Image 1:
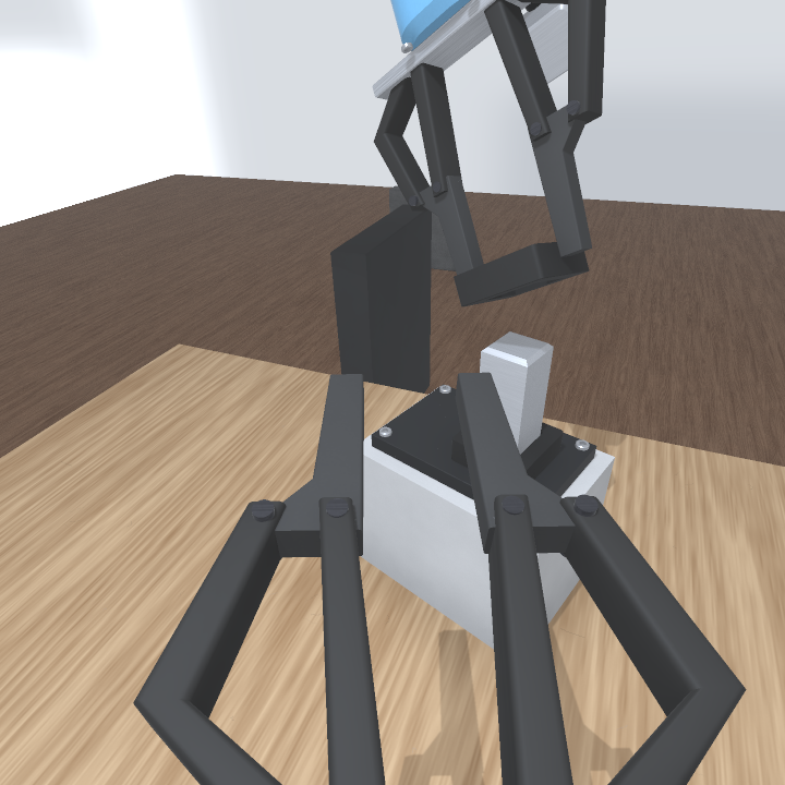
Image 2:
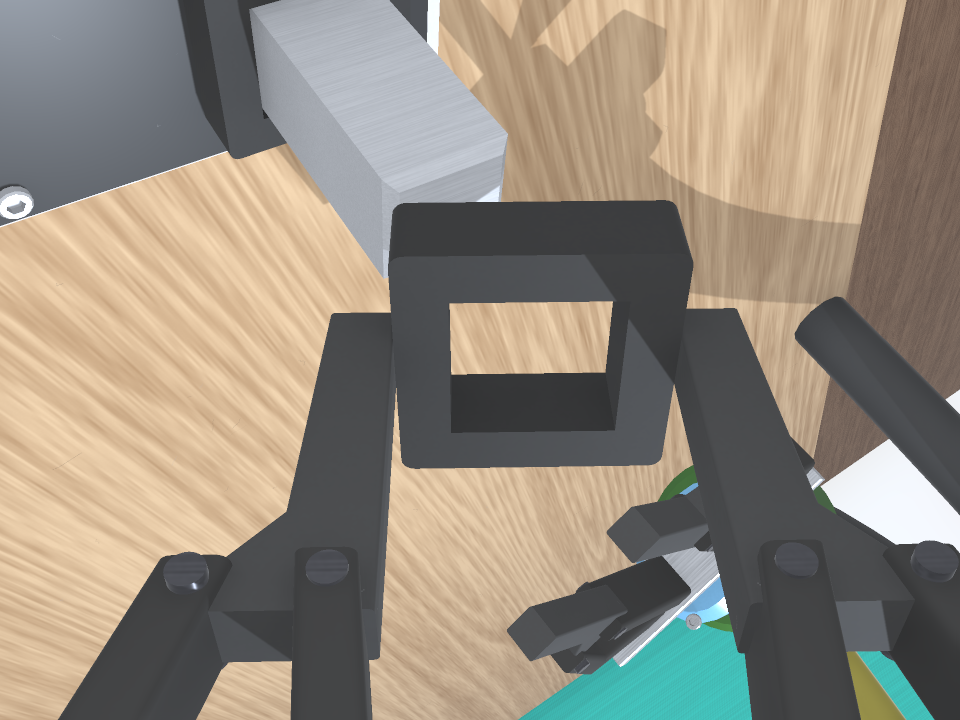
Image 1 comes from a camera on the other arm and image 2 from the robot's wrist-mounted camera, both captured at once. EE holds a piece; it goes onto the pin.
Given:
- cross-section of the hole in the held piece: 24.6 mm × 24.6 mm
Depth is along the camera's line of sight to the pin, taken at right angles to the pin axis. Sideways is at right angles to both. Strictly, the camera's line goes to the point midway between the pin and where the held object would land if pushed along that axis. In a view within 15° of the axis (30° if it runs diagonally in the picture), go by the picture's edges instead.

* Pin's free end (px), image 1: [517, 345]
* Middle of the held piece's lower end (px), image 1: [525, 289]
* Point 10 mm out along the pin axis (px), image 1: [520, 324]
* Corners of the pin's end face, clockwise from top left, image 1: [487, 346], [510, 331], [547, 343], [526, 359]
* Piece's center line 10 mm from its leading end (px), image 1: [519, 266]
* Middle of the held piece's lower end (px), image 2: [530, 313]
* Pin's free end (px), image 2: [449, 216]
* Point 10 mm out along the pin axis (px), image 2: [481, 255]
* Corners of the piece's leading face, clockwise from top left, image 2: [391, 201], [679, 198], [648, 406], [404, 410]
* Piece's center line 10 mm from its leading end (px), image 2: [534, 356]
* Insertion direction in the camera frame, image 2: [-0.52, -0.70, 0.49]
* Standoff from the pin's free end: 25.3 mm
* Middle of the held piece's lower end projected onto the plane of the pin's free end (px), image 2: [447, 207]
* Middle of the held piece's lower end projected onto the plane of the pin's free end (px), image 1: [519, 342]

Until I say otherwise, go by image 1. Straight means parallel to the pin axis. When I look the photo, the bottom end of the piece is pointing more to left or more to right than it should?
right

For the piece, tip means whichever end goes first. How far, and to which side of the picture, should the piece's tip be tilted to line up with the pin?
21° to the left

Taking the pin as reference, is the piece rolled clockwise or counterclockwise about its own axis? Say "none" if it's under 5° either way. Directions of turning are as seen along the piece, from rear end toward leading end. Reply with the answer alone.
none

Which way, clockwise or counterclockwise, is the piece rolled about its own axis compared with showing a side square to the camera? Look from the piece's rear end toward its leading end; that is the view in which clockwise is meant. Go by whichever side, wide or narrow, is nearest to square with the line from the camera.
Clockwise

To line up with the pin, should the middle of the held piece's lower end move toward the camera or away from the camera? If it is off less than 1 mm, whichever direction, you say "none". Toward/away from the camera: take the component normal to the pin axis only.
Toward

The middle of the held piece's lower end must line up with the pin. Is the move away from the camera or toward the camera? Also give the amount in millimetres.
2.2 mm toward

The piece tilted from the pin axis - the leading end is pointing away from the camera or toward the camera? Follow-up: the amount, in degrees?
26° toward

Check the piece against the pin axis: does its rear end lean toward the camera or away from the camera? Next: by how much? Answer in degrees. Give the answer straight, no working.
26° away

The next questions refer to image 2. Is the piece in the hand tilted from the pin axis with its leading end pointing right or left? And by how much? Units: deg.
20° right

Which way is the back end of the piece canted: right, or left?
It's canted left.
